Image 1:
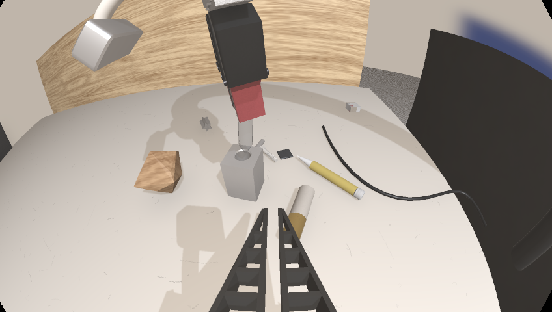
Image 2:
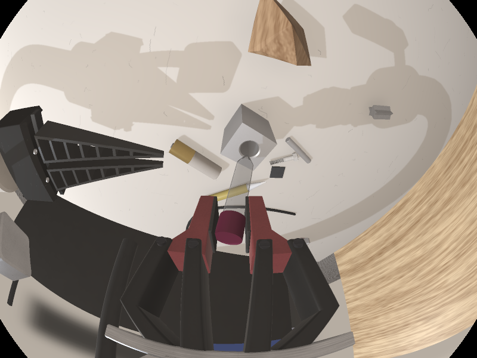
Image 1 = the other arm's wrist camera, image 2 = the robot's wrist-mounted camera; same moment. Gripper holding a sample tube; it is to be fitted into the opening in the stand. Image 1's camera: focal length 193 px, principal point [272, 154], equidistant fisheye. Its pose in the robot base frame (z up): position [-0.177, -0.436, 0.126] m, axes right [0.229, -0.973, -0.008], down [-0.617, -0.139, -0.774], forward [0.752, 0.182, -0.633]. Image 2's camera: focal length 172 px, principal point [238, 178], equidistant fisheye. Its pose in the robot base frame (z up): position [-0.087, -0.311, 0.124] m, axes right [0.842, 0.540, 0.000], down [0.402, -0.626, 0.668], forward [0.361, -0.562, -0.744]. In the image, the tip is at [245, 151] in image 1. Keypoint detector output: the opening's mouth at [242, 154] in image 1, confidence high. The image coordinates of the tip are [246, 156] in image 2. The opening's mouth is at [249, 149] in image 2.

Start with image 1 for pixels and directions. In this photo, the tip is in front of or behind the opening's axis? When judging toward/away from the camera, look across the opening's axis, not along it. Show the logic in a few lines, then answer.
Image 1: tip at [245, 151], opening at [242, 154]
Image 2: tip at [246, 156], opening at [249, 149]
Let g be the gap along the axis, d the offset away from image 1's camera, and s the offset to the right in image 1
s ≈ 3.5 mm
In image 1 it looks 2.5 mm out along the axis: 0.78 g + 0.62 d - 0.01 s = 2.5
In image 2 it looks -2.7 mm across the axis (right is positive): 0.97 d - 0.26 s = -2.7
Solving: g = 4.7 mm, d = -1.8 mm
Answer: in front

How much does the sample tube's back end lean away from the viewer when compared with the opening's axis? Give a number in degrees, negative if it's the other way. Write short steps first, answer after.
If it were straight, the sample tube would be seen about 52° from end-on
It's seen about 43° from end-on
Its back end leans 52 - 43 = 9° toward the viewer, so its tip points away from the viewer
Answer: -9

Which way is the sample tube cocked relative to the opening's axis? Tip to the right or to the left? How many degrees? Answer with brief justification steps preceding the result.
Tip at [245, 151]
30 mm back along its center line: [245, 128]
If it were straight, that would be at [242, 126]
The difference has a component of 2.4 px to the right
At about 1.11 px/mm, that's 2.4 / 1.11 = 2.2 mm
Its back end leans asin(2.2 / 30) = 4° that way, so its tip points to the left
Answer: left, 4°
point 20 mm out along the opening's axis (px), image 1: [240, 138]
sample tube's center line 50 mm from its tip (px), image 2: [235, 204]
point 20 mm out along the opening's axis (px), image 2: [251, 164]
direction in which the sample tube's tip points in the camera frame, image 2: [0.17, -0.69, 0.70]
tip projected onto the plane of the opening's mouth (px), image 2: [246, 152]
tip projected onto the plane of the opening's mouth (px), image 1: [246, 155]

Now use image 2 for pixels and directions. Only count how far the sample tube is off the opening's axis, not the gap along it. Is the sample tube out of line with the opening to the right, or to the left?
left
